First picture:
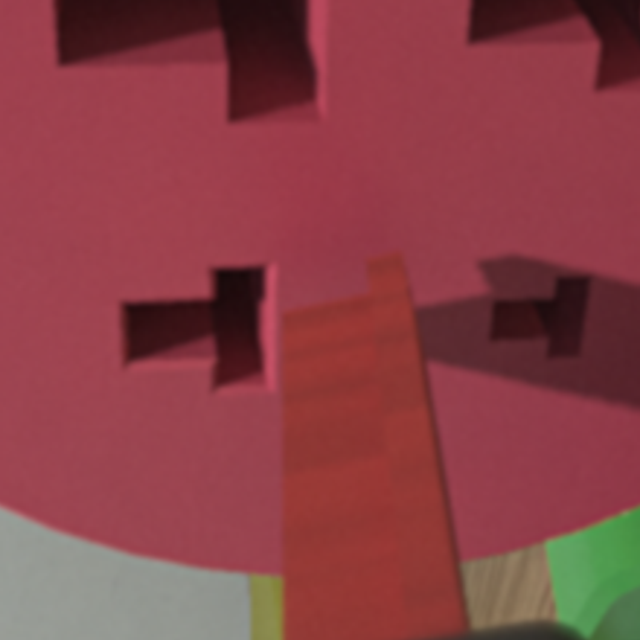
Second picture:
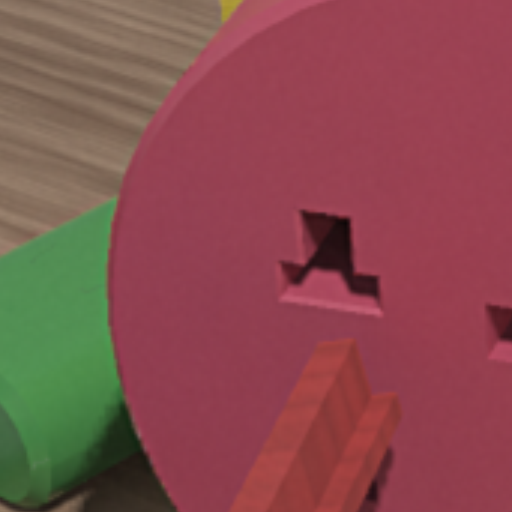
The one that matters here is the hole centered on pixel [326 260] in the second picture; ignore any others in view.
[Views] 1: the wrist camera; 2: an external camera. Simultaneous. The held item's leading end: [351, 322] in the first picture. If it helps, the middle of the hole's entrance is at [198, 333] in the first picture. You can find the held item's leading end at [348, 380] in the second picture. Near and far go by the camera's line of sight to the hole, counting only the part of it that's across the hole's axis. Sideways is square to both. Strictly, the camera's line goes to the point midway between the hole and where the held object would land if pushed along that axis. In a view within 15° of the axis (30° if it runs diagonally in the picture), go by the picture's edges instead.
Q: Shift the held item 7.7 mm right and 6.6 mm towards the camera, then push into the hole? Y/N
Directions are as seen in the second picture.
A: No. That move goes the wrong way. Tilt the held item's rear end 3° left and 8° away from the camera, pivoting on its tip. Twist it 14° clockwise, as seen from its rear end. Move the held item 7.7 mm left and 6.6 mm towards the camera. Then push it straight in.

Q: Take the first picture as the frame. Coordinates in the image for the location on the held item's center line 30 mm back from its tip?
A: [374, 591]

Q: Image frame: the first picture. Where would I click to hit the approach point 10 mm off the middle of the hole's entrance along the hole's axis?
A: [207, 420]

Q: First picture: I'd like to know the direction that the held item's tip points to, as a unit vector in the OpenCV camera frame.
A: [-0.01, -0.49, 0.87]

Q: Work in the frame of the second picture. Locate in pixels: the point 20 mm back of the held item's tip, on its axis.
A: [292, 491]

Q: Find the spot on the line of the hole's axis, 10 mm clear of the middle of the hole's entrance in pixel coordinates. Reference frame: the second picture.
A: [286, 319]

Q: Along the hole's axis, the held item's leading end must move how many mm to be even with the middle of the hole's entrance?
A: 4.4 mm

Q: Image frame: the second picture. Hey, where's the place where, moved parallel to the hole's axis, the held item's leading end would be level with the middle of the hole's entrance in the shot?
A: [365, 353]

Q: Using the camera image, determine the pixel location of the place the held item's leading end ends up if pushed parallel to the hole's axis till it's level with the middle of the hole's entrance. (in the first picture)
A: [342, 286]
